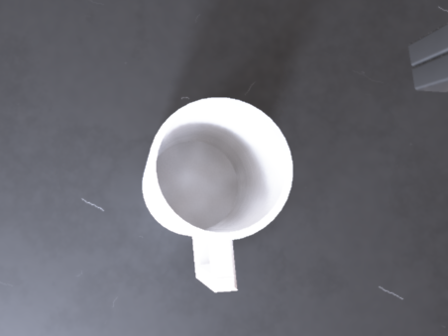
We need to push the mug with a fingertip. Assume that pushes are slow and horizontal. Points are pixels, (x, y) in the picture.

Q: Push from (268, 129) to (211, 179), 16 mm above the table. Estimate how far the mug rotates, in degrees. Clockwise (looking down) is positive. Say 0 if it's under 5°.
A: 0
